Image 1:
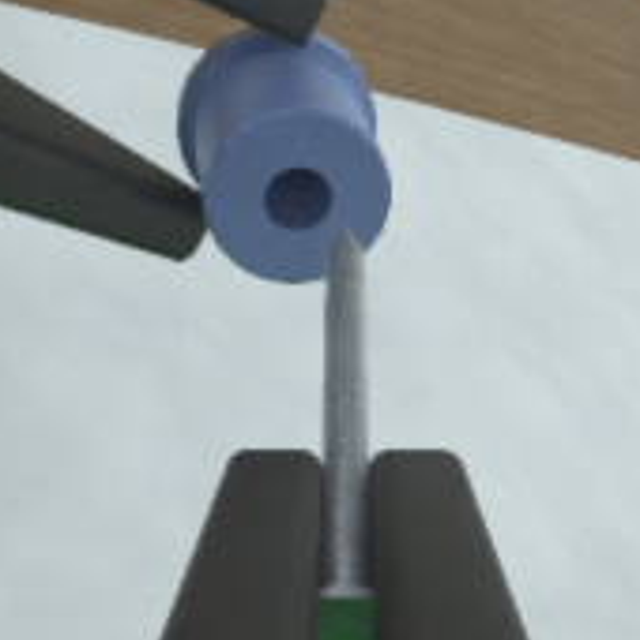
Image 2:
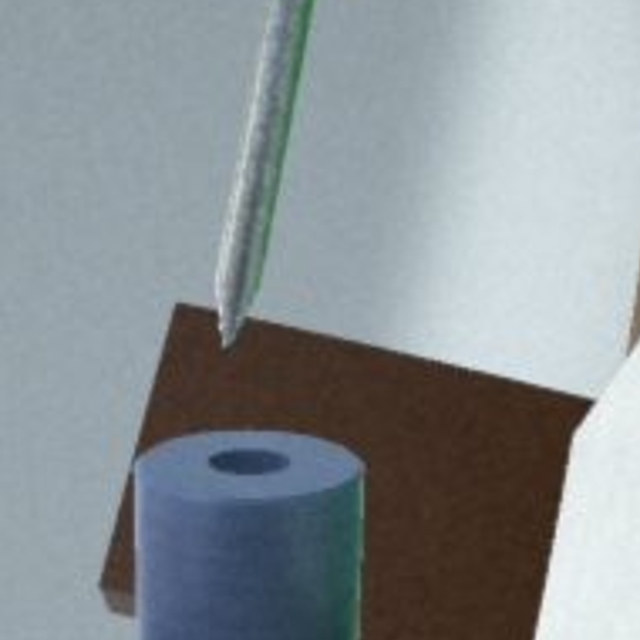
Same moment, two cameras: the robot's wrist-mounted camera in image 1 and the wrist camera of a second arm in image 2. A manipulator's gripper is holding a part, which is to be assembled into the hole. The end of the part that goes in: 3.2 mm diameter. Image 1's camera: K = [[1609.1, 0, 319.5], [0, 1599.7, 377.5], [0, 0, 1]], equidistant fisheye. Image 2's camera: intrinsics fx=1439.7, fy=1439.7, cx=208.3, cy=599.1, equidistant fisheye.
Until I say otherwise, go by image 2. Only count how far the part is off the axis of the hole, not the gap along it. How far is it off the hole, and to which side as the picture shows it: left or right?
1.7 mm to the left
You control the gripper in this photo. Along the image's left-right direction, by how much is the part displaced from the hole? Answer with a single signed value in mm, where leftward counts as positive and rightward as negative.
+1.7 mm
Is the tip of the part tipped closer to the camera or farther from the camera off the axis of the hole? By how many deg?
Farther, 4°
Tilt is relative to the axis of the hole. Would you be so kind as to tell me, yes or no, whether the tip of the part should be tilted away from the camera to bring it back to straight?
No
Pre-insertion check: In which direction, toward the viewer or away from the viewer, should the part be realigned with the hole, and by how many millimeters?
Toward the viewer, 2.6 mm
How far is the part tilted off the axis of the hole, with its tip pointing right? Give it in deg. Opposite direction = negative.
-10
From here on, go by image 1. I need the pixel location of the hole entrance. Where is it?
(298, 199)
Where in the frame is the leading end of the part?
(345, 228)
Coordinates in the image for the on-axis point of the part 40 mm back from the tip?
(344, 550)
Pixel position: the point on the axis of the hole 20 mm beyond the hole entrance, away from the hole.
(326, 295)
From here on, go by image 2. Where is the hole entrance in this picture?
(249, 461)
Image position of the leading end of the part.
(226, 346)
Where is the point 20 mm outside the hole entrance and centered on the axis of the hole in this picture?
(250, 180)
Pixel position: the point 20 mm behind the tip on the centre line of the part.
(277, 70)
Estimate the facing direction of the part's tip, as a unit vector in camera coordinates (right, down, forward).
[-0.17, 0.88, 0.45]
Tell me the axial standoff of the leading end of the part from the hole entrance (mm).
7.8 mm
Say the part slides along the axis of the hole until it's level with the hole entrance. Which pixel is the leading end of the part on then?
(226, 450)
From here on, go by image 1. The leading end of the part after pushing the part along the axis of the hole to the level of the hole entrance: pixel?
(333, 194)
